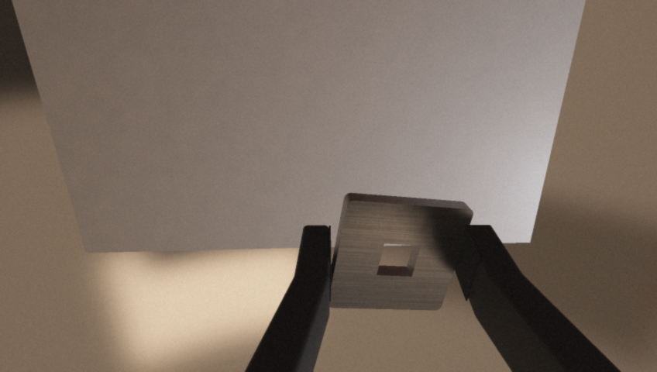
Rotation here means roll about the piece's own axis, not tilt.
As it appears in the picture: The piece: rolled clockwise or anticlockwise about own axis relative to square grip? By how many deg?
clockwise, 9 degrees
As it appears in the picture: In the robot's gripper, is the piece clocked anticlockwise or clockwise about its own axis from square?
clockwise
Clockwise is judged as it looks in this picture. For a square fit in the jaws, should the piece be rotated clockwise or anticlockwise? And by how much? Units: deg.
anticlockwise, 9 degrees
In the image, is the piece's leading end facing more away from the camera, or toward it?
away
